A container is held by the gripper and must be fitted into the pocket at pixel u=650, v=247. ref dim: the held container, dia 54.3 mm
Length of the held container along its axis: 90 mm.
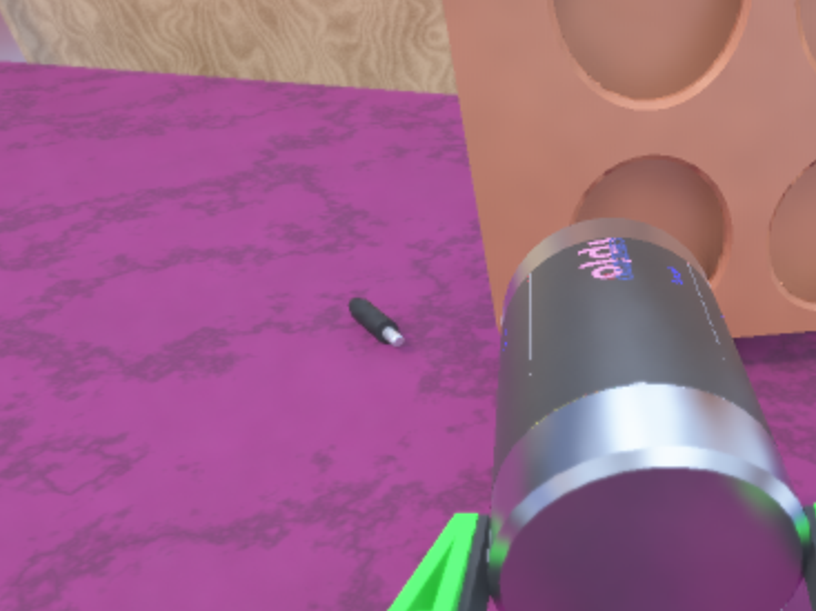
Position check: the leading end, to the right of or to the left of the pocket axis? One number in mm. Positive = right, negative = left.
-19.1
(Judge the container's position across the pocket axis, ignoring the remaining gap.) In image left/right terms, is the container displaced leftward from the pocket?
Yes
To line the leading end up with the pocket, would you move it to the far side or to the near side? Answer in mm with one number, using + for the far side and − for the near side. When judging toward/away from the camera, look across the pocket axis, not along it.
22.7
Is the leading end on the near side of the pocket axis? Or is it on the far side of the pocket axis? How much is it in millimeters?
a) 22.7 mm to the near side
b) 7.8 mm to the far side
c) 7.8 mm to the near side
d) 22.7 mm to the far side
a
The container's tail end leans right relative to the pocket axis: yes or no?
no
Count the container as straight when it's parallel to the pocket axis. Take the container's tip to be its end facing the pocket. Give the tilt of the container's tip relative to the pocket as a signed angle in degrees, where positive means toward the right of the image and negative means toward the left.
+2°
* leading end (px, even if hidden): (609, 324)
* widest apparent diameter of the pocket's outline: 163 px
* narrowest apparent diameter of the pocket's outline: 151 px
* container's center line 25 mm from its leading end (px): (618, 376)
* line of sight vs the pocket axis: 24°
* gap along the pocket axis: 86.1 mm
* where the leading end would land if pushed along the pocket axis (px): (579, 205)
